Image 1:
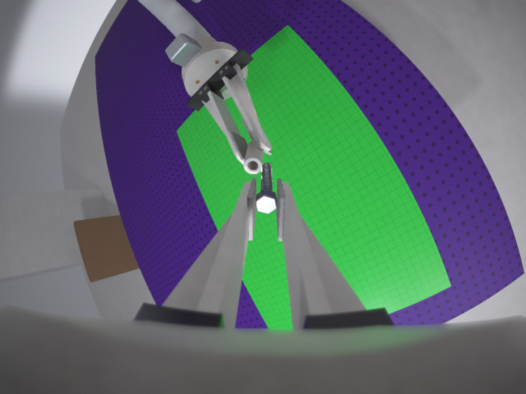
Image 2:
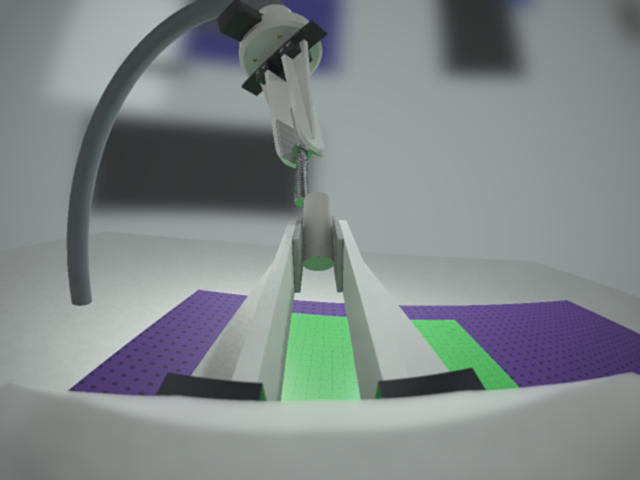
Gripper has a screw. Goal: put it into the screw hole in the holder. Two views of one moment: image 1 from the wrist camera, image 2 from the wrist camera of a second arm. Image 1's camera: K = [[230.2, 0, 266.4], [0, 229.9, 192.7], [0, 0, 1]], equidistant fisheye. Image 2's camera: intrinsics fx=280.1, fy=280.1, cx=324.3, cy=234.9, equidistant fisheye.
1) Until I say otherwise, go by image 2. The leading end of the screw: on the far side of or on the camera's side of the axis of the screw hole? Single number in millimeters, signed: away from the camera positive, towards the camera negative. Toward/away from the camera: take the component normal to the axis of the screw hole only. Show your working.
Image 2: tip at (300,202), screw hole at (317,200)
Image 1: tip at (267,166), screw hole at (252,166)
Let g be the gap along the axis, d the offset away from image 2's camera, and s the offset to the right in image 2
s ≈ -9.5 mm
In image 2 it looks -0.9 mm out along the axis: 0.76 g - 0.65 d - 0.03 s = -0.9
In image 1 it looks -1.1 mm out along the axis: 0.46 g + 0.55 d + 0.7 s = -1.1
Solving: g = 4.1 mm, d = 6.6 mm
So: 6.6
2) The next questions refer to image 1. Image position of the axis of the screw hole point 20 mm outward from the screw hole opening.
(251,178)
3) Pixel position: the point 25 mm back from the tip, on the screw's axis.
(266,182)
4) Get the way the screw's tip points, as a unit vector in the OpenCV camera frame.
[0.01, -0.55, 0.84]
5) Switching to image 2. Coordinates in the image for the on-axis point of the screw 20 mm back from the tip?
(301,178)
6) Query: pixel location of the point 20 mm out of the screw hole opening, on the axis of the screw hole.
(317,175)
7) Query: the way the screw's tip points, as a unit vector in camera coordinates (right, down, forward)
[0.03, 0.84, -0.55]
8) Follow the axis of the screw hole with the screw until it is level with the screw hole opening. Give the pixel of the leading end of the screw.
(300,207)
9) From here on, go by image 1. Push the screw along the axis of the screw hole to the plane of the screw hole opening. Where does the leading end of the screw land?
(267,164)
